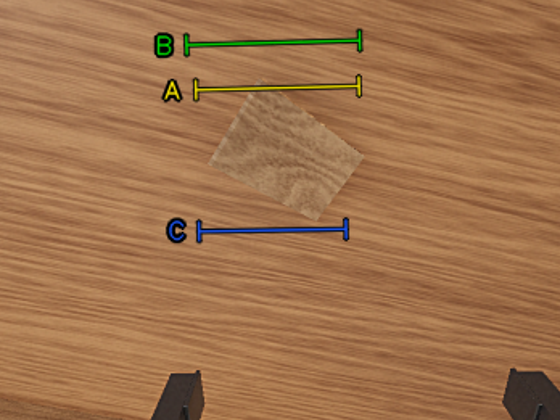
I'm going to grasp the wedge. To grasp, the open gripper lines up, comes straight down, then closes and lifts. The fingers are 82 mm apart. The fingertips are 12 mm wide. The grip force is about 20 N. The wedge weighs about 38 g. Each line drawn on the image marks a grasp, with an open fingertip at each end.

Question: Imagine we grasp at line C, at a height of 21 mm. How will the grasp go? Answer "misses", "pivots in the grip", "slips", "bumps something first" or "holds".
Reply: misses
